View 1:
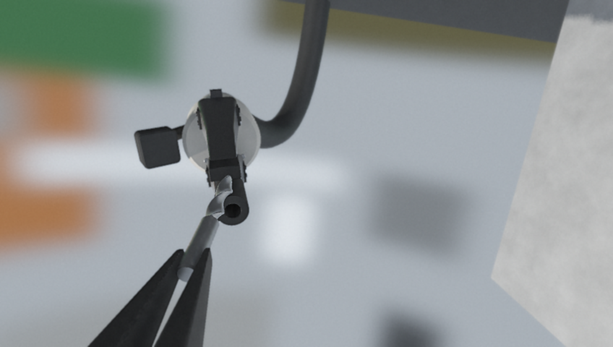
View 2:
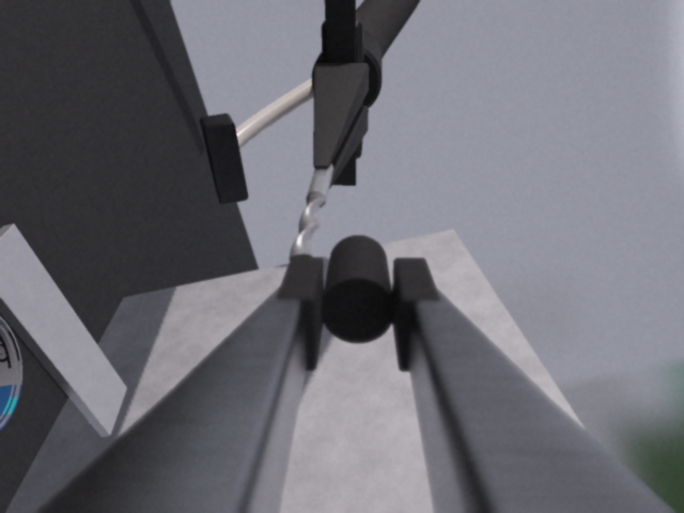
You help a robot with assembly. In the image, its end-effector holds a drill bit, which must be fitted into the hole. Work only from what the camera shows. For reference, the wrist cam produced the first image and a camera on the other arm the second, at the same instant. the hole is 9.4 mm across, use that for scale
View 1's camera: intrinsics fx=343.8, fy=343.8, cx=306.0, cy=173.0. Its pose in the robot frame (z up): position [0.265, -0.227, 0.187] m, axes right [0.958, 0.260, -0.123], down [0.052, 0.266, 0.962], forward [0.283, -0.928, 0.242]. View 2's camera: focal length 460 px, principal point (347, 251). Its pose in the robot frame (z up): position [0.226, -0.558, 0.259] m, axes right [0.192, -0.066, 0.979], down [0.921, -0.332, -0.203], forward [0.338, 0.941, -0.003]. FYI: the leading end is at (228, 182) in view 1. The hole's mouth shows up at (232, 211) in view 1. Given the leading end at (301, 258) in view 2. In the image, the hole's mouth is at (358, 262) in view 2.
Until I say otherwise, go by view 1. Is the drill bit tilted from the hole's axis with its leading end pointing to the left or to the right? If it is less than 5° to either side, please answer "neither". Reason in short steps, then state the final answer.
Leading end at (228, 182)
50 mm back along its center line: (205, 234)
If it were straight, that would be at (233, 226)
The difference has a component of 29.3 px to the left
At about 2.48 px/mm, that's 29.3 / 2.48 = 11.8 mm
Its back end leans asin(11.8 / 50) = 14° that way, so its leading end points to the right
Answer: Right

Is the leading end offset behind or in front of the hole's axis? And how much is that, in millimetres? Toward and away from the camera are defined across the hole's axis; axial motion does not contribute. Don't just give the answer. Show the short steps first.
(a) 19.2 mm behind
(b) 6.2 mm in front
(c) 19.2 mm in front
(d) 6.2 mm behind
View 1: leading end at (228, 182), hole at (232, 211)
View 2: leading end at (301, 258), hole at (358, 262)
Let g be the gap along the axis, d the offset away from view 1's camera, and s the offset to the right in view 1
s ≈ -0.5 mm
In view 1 it looks -16.1 mm out along the axis: 0.45 g + 0.89 d = -16.1
In view 2 it looks -19.2 mm across the axis (right is positive): 1.0 d + 0.01 s = -19.2
Solving: g = 2.2 mm, d = -19.2 mm
Answer: c

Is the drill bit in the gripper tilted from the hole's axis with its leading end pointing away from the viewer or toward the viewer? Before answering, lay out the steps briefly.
Leading end at (228, 182)
50 mm back along its center line: (205, 234)
If it were straight, that would be at (233, 226)
The difference has a component of 4.7 px away from the viewer
At about 2.09 px/mm, that's 4.7 / 2.09 = 2.2 mm
Its back end leans asin(2.2 / 50) = 3° that way, so its leading end points toward the viewer
Answer: Toward
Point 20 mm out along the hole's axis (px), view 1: (234, 228)
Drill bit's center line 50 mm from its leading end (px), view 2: (318, 191)
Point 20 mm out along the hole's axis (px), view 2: (358, 242)
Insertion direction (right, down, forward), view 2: [-0.02, 0.35, -0.94]
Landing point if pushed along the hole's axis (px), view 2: (300, 261)
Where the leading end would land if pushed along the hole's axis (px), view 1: (228, 180)

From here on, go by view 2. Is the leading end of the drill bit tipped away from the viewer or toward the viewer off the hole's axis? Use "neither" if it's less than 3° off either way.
Away

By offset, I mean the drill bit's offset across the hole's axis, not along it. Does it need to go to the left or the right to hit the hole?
right
